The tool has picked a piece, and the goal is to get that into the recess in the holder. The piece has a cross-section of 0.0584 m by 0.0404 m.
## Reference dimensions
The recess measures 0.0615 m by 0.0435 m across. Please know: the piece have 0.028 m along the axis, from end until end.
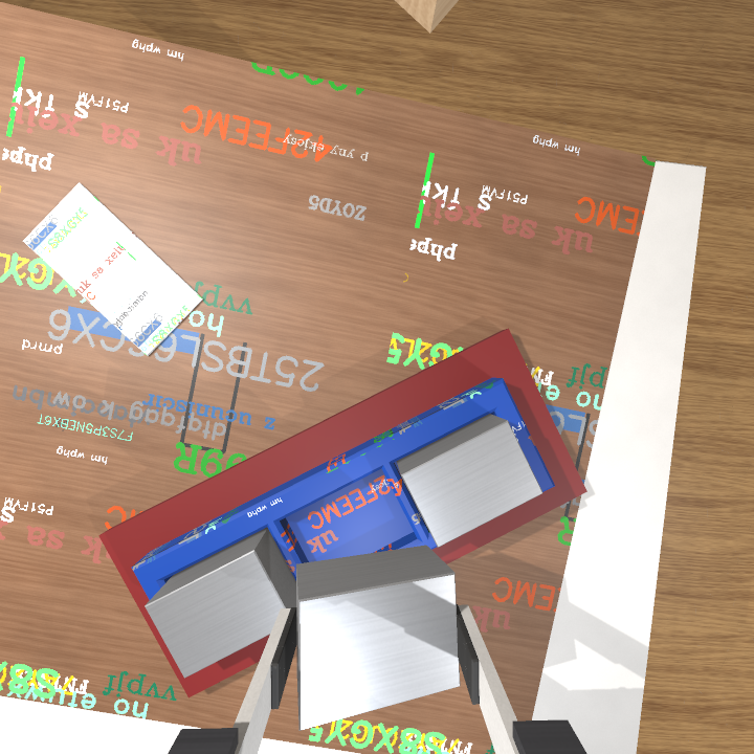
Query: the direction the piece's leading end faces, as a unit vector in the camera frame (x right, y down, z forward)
[-0.26, 0.10, 0.96]

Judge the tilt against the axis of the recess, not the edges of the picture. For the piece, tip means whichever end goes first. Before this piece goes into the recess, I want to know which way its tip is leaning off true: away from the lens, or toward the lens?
Away from the lens

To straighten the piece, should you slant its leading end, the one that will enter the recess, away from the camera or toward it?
toward

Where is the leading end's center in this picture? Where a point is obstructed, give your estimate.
(365, 602)

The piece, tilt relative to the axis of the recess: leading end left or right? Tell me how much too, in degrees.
Left, 13°

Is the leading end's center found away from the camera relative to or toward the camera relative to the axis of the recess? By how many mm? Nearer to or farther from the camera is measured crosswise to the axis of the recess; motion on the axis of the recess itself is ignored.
Away, 14 mm

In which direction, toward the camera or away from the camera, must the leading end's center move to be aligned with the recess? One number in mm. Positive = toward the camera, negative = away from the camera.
14

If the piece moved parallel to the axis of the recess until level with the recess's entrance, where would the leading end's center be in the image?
(365, 557)

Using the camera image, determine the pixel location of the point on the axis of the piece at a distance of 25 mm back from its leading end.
(381, 640)

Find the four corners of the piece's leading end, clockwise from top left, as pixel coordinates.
(297, 564), (425, 545), (428, 636), (298, 666)

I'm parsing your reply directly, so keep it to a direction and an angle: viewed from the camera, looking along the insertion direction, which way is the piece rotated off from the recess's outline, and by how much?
clockwise 26°

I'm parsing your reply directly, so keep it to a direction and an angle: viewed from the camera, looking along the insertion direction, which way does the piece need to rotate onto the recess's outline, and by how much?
counterclockwise 26°

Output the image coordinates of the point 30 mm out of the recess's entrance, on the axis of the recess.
(345, 565)

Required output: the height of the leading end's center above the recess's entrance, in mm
34 mm
